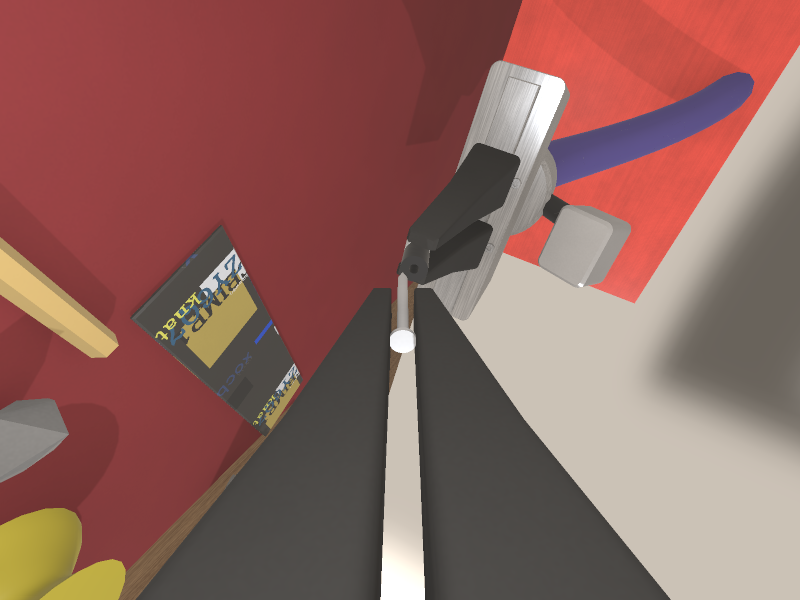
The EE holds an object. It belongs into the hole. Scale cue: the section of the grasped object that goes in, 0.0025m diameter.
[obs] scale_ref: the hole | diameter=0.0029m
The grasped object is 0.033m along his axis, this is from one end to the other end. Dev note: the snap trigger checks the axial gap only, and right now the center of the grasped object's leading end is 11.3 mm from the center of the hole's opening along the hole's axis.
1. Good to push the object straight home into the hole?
Not yet. Swing the object's tail end 5 degrees left, pivoting on its tip. Shift the object 2.9 mm right and 3.2 mm away from the camera. Then guide it straight in.
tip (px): [402, 273]
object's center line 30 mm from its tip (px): [402, 334]
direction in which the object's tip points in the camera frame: [0.00, -0.47, 0.88]
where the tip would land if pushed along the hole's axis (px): [406, 257]
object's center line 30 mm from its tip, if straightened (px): [388, 333]
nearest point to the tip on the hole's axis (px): [411, 285]
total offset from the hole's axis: 4.4 mm
